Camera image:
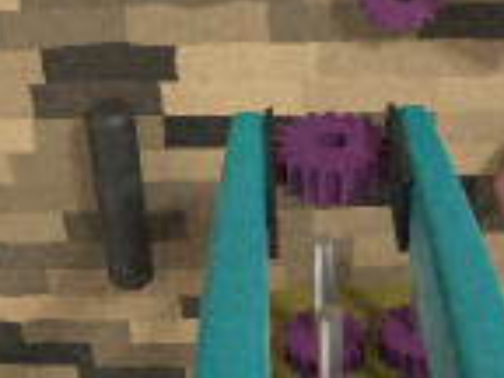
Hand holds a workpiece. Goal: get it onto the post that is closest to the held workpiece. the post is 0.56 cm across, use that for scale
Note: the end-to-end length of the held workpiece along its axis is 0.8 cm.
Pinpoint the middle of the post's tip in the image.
[330, 312]
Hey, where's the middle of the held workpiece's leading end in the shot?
[331, 174]
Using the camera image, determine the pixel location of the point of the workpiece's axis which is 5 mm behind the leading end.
[331, 153]
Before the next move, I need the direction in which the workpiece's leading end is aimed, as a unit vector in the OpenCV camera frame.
[0.02, 0.85, 0.53]
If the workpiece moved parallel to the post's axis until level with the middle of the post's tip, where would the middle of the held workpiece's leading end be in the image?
[332, 313]
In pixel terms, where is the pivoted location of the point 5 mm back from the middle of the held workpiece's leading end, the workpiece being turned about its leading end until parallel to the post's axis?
[331, 153]
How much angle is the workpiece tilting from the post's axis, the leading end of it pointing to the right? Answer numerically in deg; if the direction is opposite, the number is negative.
0.0
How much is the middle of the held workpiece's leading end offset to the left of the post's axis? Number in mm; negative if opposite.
-0.5
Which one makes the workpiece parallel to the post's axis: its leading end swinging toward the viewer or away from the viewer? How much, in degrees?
0.0 degrees
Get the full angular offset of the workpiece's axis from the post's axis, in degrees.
0.0
